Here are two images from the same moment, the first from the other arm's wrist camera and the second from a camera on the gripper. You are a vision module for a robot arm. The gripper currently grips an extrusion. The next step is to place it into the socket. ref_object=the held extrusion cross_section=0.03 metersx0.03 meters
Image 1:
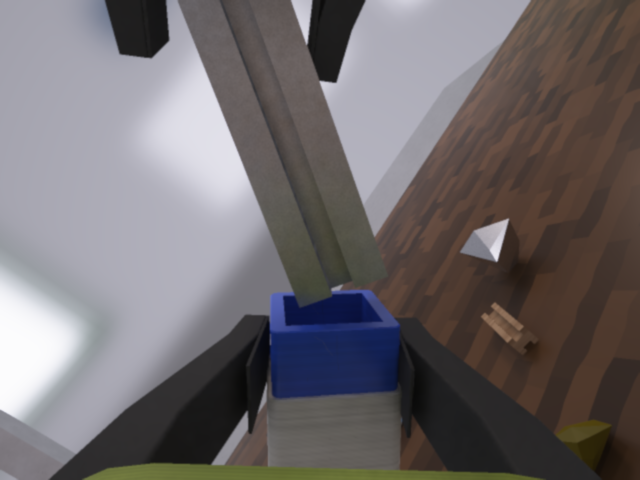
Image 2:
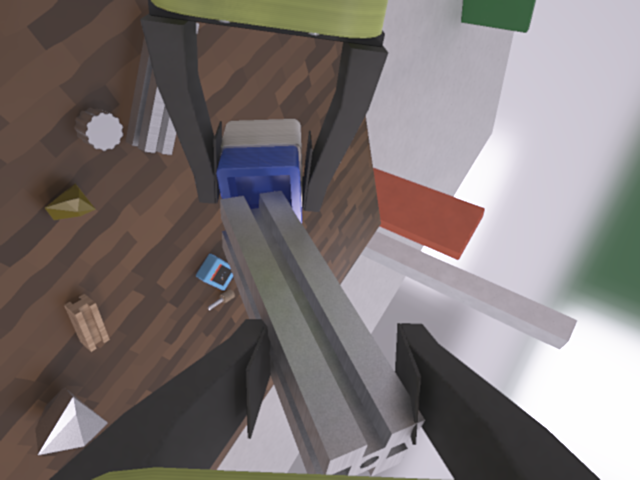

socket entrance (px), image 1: (328, 307)
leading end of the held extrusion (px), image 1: (341, 279)
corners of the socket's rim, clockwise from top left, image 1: (282, 295), (361, 293), (383, 321), (285, 325)
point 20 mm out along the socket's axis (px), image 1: (328, 250)
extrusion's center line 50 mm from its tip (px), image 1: (290, 144)
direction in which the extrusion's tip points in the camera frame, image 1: [0.35, 0.92, 0.17]
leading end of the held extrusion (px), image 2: (251, 219)
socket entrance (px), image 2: (261, 201)
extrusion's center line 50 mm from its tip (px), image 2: (285, 290)
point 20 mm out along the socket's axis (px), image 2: (259, 226)
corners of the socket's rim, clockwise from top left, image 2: (226, 177), (290, 174), (293, 223), (236, 226)
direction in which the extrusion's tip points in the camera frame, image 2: [-0.40, -0.62, 0.68]
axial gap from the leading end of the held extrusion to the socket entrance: 9 mm
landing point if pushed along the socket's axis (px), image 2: (252, 209)
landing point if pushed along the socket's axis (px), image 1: (341, 302)

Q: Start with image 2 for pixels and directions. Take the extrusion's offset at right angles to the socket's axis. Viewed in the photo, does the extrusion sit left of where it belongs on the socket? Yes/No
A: Yes

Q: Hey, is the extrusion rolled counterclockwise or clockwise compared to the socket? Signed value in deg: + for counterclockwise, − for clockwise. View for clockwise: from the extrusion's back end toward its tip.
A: -7

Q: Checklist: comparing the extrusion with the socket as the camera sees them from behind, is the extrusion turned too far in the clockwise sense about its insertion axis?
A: Yes

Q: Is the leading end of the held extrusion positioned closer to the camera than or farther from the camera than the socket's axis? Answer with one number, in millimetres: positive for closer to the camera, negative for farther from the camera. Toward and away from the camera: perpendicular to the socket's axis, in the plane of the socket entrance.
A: -6

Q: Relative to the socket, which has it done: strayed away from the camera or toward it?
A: away

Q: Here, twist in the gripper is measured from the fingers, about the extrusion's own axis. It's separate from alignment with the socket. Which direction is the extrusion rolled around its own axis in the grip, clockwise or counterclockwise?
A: clockwise
